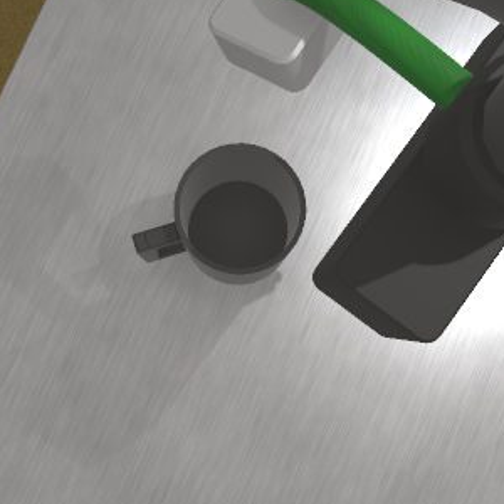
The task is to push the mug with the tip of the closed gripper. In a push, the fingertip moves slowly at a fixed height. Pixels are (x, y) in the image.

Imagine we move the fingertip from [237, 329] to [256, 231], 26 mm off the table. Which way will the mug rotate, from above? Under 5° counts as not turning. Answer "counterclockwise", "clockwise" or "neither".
counterclockwise
